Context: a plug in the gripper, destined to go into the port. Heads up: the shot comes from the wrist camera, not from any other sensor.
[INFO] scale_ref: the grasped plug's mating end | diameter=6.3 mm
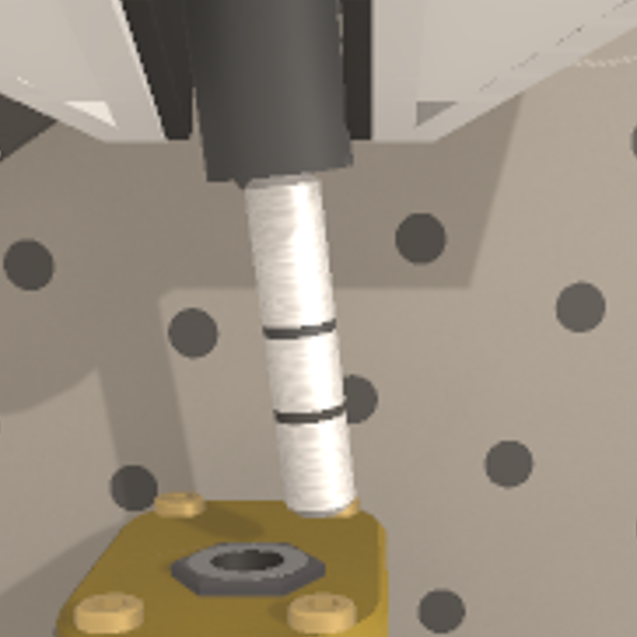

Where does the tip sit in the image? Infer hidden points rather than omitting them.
[321, 509]
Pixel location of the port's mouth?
[247, 560]
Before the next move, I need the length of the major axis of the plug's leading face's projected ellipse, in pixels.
48
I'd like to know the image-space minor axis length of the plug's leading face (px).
15
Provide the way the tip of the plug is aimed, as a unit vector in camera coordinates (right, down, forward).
[0.10, 0.95, 0.31]
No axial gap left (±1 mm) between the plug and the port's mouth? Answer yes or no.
No
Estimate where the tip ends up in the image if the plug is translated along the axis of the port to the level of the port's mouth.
[322, 554]
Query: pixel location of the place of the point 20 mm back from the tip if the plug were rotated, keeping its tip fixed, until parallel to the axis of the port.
[319, 288]
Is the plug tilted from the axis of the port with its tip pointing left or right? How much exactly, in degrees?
6° right
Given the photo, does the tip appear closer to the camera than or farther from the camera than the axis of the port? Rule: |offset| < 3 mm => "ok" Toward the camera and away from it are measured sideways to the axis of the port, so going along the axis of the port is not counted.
ok
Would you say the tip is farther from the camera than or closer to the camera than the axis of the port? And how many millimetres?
1 mm farther
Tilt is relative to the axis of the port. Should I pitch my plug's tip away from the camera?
No.
